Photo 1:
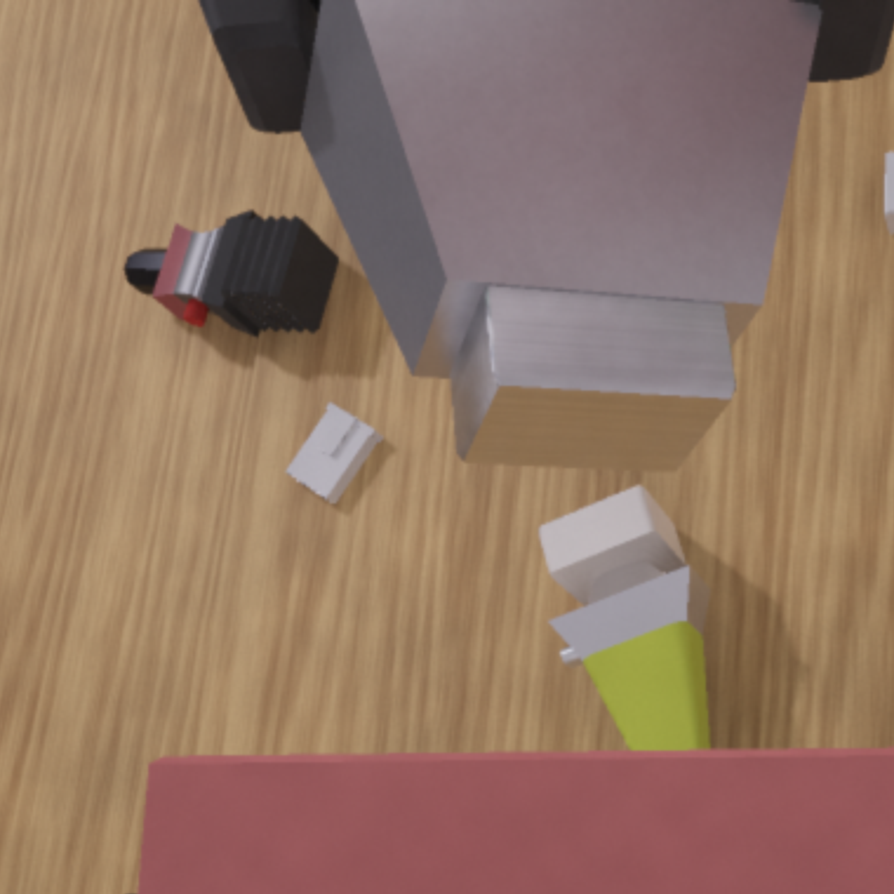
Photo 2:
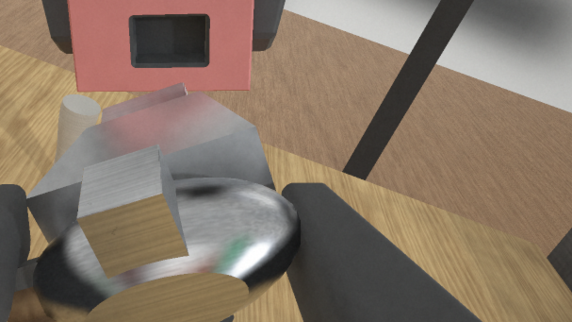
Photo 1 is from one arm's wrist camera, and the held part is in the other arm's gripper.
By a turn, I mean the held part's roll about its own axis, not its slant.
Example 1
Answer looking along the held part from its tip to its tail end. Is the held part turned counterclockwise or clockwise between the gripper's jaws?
Clockwise
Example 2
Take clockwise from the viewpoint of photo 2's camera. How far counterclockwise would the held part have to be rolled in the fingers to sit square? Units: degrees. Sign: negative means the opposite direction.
-19
